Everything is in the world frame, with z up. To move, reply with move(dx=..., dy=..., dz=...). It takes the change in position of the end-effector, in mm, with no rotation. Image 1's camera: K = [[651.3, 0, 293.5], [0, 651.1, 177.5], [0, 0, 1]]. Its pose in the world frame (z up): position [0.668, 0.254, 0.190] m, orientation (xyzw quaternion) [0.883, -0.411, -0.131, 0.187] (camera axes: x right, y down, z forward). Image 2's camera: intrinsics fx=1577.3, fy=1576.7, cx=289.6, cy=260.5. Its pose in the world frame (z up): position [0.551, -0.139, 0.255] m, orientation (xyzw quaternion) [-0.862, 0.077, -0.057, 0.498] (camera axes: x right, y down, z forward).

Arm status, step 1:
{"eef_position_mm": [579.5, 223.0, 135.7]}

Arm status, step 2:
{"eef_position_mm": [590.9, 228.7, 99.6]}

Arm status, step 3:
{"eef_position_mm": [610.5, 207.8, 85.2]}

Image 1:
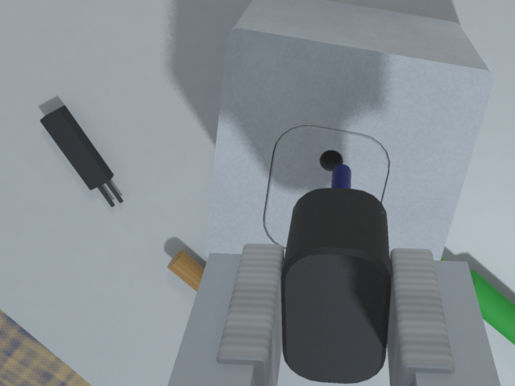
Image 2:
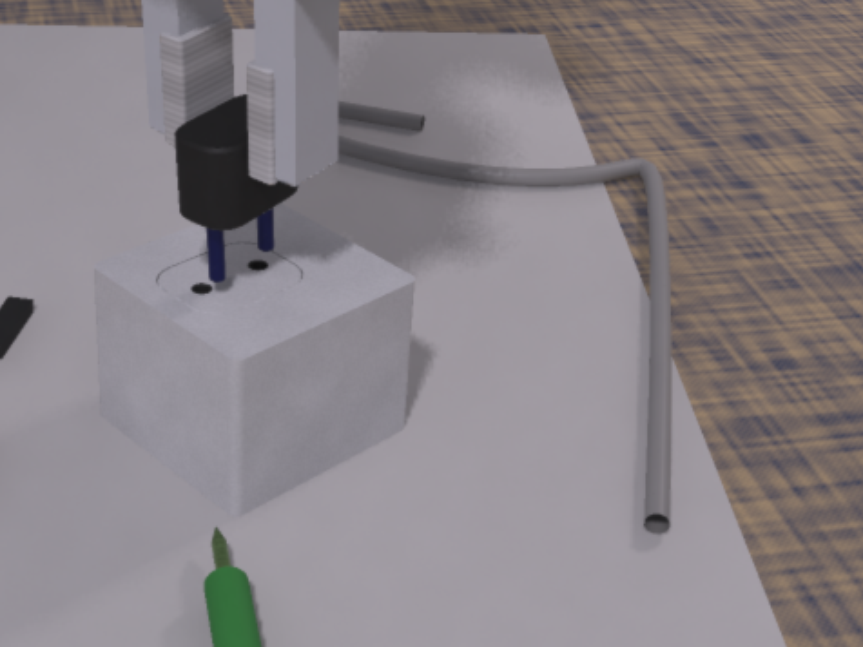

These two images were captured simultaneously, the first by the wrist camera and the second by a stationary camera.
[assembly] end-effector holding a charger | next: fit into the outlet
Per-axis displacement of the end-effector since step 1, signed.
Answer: [31.0, -15.2, -50.5]
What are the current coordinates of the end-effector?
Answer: [610.5, 207.8, 85.2]
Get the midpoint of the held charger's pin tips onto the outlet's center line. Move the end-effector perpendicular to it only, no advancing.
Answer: move(dx=-2.6, dy=3.2, dz=0.0)
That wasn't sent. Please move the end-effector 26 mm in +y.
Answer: move(dx=0.0, dy=26.0, dz=0.0)
